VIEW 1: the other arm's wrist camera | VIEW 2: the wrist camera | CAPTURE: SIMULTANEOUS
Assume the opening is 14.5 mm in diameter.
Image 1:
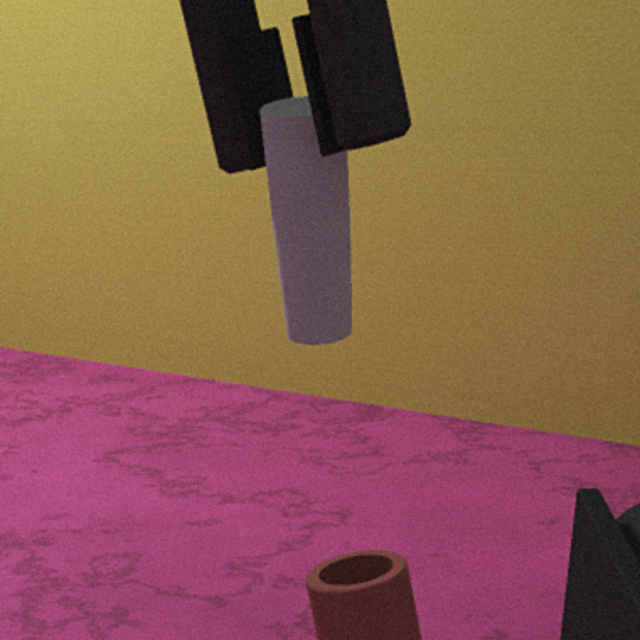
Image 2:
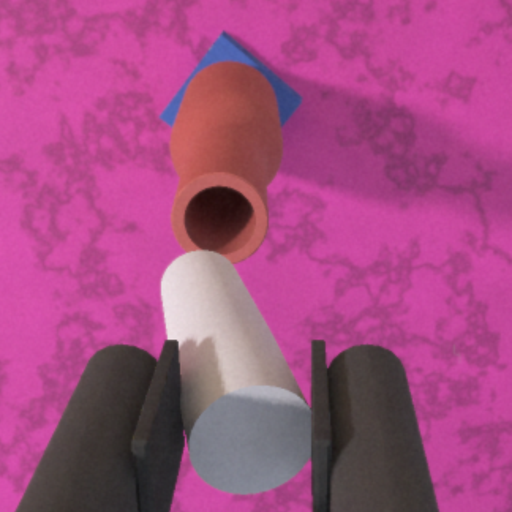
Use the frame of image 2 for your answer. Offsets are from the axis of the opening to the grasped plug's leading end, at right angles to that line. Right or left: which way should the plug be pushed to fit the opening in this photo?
It should be pushed to the right.
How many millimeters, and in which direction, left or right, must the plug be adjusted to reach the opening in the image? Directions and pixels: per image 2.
2.1 mm, right
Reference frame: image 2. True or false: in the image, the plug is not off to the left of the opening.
False
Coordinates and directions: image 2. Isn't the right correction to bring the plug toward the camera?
No
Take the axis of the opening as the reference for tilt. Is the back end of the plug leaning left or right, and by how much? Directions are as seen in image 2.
Right, 11°
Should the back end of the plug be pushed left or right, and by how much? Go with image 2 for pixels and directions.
Left, 11°
